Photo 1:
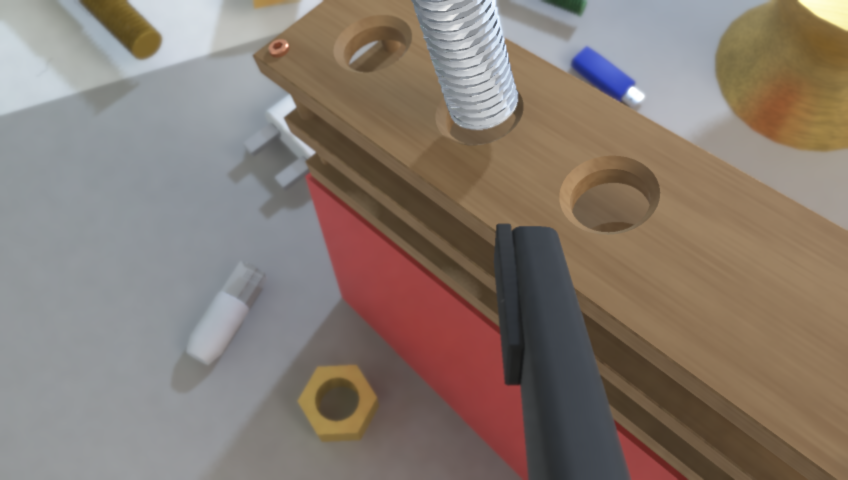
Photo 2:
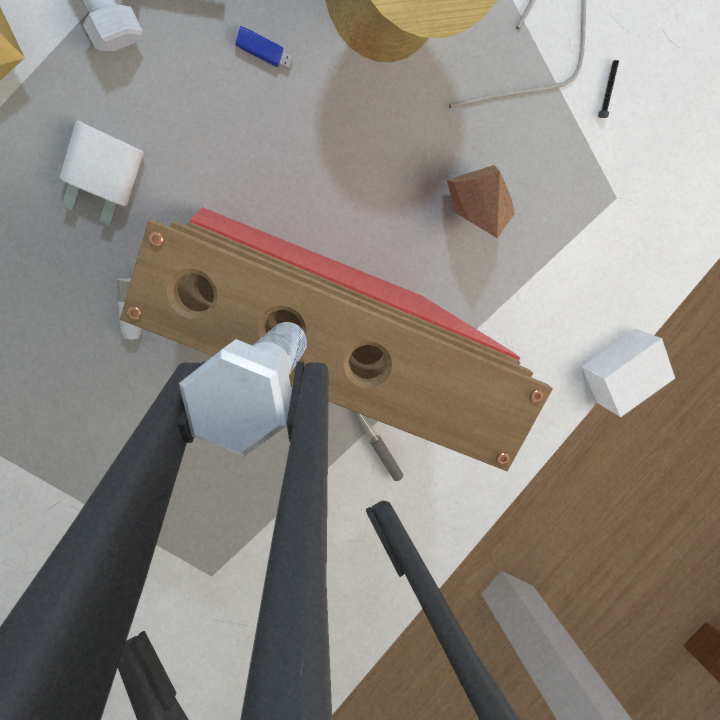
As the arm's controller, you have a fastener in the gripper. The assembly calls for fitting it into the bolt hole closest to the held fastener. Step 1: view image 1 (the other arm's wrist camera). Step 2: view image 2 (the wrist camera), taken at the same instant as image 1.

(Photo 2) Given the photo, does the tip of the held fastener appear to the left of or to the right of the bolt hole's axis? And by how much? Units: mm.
3.5 mm right
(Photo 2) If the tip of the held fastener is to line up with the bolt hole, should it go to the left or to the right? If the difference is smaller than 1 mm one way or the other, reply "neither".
Left
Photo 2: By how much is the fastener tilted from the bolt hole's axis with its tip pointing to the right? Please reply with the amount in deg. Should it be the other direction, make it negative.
1.7
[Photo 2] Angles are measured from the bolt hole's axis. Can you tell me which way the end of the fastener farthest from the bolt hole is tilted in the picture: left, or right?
Left
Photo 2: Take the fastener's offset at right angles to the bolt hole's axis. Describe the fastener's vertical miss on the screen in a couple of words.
Too far down
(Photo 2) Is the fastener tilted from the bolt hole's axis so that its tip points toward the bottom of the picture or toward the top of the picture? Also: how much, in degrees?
0.2 deg up
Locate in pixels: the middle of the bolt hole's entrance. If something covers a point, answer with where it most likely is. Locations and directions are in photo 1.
(479, 111)
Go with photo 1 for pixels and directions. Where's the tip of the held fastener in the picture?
(483, 104)
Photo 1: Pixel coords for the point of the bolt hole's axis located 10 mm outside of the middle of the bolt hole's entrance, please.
(471, 80)
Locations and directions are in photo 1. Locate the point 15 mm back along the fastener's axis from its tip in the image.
(469, 55)
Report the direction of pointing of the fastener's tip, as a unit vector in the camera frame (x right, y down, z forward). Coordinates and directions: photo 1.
[0.25, 0.58, 0.78]
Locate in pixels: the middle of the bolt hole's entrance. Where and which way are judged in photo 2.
(281, 330)
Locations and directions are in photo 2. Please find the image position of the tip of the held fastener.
(288, 340)
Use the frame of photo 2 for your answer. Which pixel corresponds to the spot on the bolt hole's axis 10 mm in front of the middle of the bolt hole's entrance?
(277, 335)
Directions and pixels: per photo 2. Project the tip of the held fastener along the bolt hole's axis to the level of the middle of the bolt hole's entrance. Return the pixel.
(290, 337)
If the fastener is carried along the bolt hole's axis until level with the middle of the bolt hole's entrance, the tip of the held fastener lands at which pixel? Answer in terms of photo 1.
(487, 123)
